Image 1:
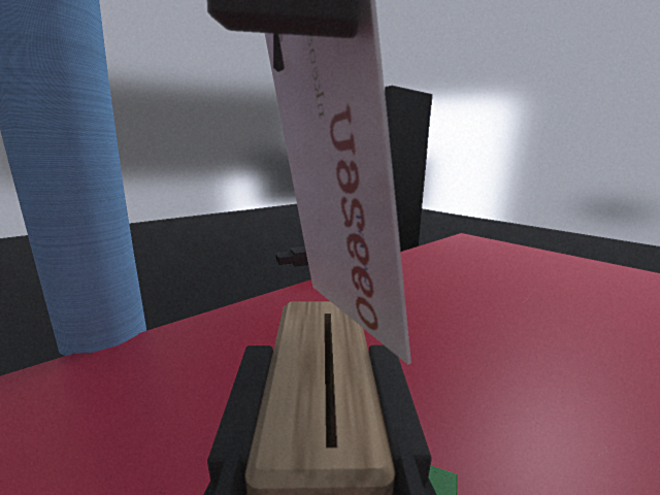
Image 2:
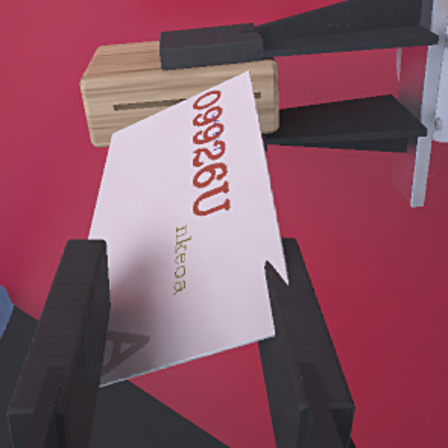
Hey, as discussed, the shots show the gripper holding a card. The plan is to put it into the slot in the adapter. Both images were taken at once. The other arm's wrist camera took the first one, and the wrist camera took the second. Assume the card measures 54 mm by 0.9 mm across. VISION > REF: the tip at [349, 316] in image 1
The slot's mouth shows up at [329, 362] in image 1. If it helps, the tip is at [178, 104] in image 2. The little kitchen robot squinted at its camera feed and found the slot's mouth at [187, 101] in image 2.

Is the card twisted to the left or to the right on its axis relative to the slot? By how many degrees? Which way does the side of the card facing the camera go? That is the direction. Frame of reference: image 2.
Left, 24 degrees
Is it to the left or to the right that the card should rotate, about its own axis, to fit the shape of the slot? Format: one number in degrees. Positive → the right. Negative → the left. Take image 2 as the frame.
+24
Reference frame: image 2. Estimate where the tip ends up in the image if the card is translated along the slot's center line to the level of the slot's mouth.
[178, 87]
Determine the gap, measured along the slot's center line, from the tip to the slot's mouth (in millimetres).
14.1 mm
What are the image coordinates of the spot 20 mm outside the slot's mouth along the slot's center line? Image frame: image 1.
[329, 302]
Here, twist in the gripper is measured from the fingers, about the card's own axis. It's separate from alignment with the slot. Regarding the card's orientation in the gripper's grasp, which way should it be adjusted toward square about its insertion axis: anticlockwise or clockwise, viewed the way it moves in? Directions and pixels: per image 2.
Clockwise
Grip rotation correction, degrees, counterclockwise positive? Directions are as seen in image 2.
-30°
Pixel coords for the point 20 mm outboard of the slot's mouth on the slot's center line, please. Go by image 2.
[187, 126]
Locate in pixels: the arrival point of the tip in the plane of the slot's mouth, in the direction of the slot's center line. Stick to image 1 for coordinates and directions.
[348, 356]
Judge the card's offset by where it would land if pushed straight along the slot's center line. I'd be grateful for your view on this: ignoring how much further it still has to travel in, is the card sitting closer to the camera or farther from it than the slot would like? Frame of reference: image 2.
closer
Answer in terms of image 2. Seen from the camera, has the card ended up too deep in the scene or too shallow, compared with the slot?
Too shallow
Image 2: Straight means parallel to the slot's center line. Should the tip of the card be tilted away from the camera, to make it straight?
Yes
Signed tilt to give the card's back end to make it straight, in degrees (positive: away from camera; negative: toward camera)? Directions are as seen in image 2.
-10°
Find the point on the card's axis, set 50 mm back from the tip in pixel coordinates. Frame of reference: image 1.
[321, 136]
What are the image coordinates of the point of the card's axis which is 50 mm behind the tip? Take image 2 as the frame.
[172, 218]
